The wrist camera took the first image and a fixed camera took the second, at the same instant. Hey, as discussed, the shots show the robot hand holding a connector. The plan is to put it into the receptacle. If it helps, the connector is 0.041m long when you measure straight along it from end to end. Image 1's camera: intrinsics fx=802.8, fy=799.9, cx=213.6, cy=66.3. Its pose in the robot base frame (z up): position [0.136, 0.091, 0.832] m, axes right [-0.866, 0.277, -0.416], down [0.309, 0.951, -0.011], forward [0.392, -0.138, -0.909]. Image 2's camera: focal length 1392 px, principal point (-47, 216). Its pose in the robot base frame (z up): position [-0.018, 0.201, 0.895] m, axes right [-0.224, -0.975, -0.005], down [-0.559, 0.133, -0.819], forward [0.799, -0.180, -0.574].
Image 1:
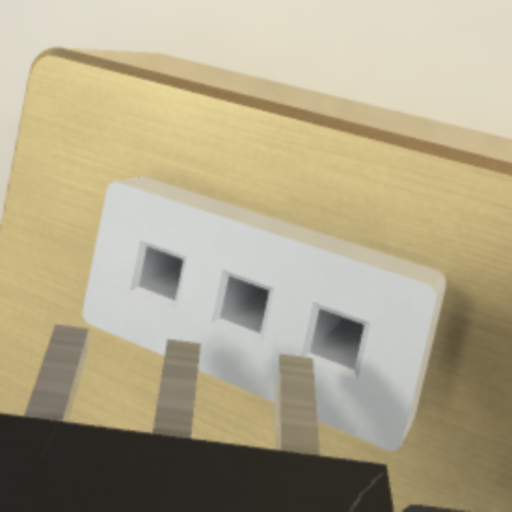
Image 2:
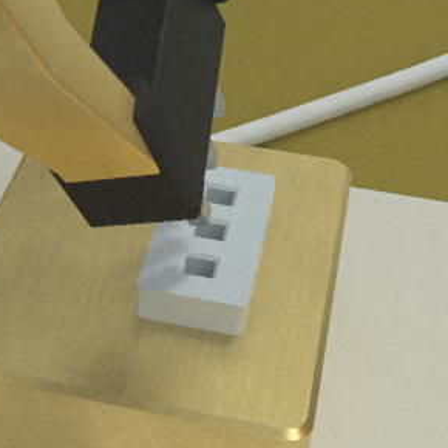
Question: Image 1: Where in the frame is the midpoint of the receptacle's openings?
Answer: (242, 305)

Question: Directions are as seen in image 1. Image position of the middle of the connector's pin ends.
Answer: (182, 353)

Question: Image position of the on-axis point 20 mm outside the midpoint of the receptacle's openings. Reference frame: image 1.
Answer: (165, 357)

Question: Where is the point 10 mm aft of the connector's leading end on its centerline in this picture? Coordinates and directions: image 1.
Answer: (172, 430)

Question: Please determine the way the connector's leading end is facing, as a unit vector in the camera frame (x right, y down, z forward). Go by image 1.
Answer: [0.06, -0.41, 0.91]

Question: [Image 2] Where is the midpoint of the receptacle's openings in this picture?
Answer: (209, 228)

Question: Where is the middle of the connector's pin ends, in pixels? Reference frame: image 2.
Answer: (208, 161)

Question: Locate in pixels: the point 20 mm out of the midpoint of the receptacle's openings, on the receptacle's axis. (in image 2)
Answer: (220, 138)

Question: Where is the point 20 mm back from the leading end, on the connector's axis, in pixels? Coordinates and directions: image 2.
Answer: (171, 97)

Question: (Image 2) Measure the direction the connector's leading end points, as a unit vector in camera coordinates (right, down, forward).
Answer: [0.45, 0.53, 0.72]

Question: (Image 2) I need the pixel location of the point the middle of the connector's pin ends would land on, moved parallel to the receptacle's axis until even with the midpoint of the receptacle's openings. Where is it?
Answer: (200, 224)

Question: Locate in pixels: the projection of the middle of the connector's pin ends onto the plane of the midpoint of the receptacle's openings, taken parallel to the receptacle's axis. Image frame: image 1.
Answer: (234, 317)

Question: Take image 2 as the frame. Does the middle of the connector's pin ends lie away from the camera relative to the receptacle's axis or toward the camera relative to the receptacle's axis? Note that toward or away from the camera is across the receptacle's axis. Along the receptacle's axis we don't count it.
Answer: Away

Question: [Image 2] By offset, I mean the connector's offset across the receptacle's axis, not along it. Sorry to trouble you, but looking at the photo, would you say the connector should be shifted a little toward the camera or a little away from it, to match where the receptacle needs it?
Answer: toward

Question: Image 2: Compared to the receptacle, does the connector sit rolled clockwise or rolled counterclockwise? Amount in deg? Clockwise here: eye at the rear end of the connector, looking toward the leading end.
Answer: 0.0°

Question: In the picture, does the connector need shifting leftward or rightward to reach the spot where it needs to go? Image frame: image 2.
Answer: It needs shifting rightward.

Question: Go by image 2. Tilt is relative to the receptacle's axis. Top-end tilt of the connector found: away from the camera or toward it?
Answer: The top end is tilted 23.8° toward the camera.

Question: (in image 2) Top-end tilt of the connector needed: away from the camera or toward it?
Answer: The top end needs tilting 23.8° away from the camera.

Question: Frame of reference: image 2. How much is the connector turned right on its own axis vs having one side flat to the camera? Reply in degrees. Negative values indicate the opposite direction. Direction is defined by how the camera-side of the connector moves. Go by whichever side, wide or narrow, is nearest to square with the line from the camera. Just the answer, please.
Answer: -30.1

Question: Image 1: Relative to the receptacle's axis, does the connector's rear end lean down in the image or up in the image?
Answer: Down

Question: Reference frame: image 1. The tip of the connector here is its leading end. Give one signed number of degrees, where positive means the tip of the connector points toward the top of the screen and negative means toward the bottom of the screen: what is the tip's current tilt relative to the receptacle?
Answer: 25.0
